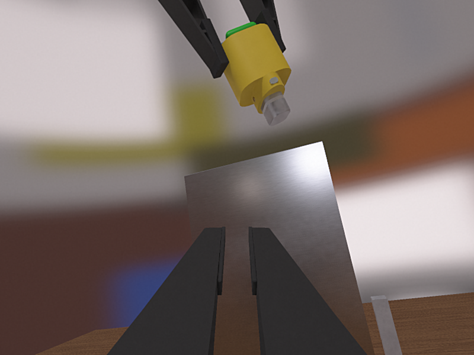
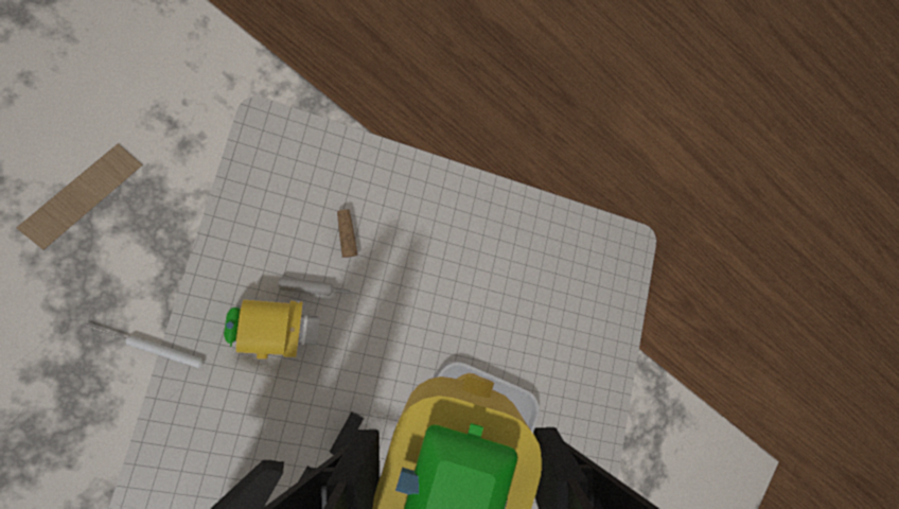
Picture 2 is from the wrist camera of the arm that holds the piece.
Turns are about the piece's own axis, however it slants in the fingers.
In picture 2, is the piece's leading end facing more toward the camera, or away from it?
away

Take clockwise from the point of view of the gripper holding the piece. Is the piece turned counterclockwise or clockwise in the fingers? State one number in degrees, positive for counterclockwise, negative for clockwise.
-17
